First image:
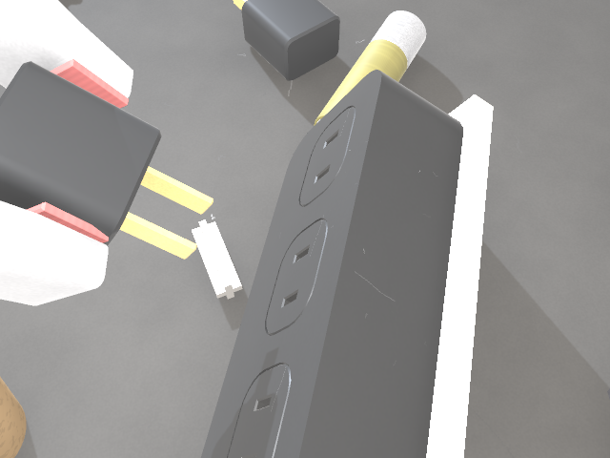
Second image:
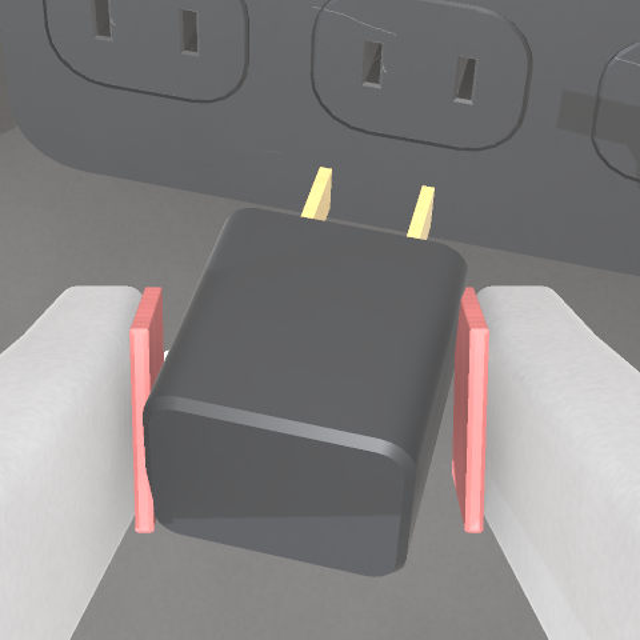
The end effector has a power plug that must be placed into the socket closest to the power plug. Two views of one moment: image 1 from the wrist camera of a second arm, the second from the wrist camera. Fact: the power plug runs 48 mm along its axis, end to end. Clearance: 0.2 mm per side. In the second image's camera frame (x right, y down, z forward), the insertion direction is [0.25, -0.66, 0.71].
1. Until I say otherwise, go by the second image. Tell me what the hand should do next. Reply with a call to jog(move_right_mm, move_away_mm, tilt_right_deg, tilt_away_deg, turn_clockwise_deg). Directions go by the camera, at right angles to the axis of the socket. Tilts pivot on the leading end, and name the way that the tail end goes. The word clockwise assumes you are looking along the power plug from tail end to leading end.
jog(0.1, 0.0, 0, 0, 0)
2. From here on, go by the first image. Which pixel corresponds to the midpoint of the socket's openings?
(295, 275)
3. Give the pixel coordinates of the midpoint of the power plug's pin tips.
(200, 229)
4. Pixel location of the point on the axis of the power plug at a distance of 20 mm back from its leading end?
(119, 190)
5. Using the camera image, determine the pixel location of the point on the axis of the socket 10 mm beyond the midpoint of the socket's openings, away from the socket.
(260, 258)
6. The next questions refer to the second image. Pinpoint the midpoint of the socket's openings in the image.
(419, 72)
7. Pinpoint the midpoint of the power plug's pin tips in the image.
(376, 195)
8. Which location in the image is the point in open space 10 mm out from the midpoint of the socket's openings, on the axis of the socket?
(403, 116)
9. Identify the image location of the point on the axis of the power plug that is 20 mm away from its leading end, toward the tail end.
(338, 305)
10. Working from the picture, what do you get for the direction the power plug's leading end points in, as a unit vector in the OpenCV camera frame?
[0.24, -0.65, 0.72]
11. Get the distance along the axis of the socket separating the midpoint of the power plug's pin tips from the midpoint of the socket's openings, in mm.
26.2
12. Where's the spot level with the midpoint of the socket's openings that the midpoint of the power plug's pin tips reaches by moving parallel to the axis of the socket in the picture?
(418, 72)
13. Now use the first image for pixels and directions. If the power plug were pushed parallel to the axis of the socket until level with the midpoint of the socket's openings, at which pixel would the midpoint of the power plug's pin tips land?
(295, 275)
